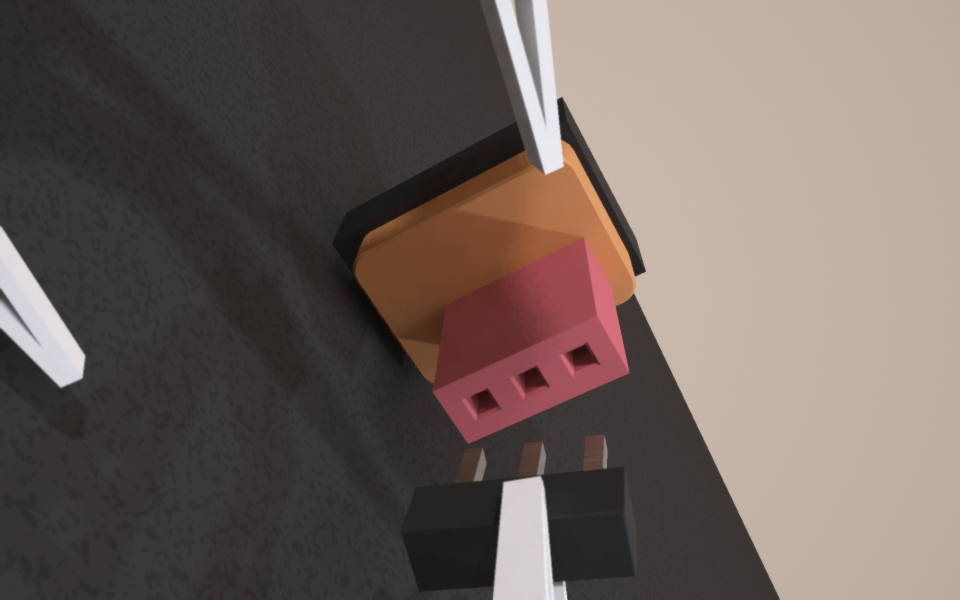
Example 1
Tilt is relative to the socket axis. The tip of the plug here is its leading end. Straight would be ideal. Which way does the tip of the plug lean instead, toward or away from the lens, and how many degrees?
Away from the lens, 4°
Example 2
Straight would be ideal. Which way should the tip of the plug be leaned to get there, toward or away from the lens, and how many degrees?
Toward the lens, 4°
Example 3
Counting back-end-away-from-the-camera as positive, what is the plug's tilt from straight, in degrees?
-4 degrees
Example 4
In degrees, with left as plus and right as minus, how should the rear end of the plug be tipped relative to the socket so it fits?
-6°
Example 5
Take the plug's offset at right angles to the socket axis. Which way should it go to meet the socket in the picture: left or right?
Left
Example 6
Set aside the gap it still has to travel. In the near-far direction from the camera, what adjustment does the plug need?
Move it nearer the camera.
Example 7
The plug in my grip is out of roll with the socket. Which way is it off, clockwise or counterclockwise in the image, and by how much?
Clockwise, by 16°.
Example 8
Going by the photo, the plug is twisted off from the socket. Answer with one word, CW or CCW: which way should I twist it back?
CCW
